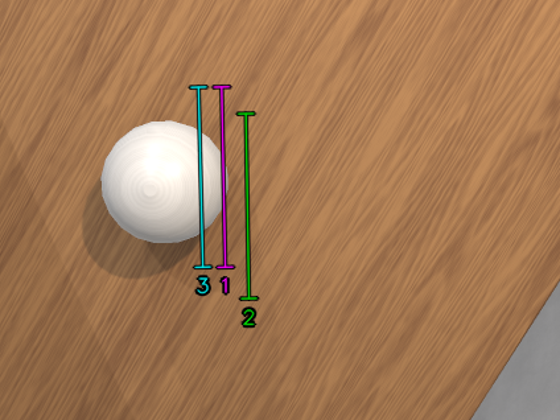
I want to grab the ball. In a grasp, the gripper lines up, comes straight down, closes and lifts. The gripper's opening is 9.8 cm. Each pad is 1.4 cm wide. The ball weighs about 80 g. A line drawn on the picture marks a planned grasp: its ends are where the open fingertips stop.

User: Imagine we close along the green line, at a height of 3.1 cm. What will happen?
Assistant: The fingers miss it, and close on air.
